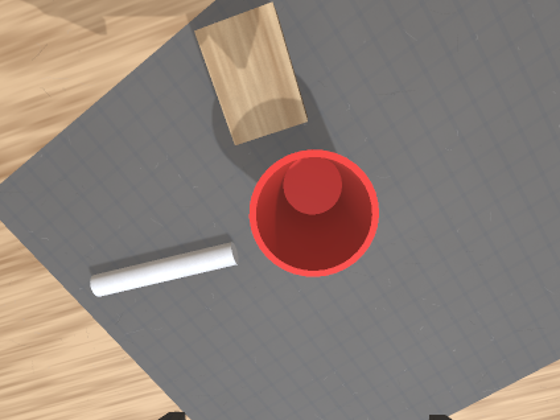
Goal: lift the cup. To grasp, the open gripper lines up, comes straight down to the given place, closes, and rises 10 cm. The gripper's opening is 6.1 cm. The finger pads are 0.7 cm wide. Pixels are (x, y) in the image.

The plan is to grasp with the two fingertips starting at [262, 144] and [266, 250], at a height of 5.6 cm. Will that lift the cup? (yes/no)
no
